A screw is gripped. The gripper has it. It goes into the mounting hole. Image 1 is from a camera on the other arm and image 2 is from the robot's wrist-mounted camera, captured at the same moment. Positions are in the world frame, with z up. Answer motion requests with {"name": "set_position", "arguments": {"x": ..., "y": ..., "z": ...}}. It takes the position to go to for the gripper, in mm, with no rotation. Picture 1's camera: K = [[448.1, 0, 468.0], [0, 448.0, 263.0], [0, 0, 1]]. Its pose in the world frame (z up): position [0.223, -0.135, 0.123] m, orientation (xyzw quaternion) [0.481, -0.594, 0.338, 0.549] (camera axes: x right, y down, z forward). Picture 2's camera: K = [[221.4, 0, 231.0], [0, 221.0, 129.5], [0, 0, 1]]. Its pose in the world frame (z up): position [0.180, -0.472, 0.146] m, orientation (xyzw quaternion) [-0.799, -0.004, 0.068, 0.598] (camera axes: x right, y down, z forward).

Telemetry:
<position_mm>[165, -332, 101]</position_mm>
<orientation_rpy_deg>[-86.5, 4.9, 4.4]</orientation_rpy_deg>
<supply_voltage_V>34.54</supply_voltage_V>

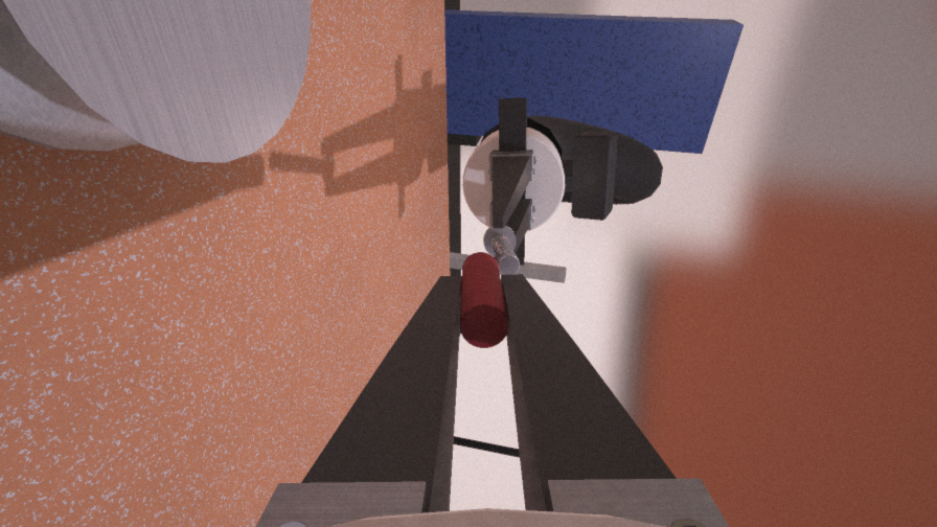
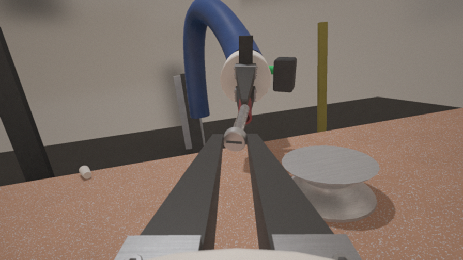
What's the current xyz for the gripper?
[165, -332, 101]
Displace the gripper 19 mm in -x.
{"name": "set_position", "arguments": {"x": 146, "y": -332, "z": 101}}
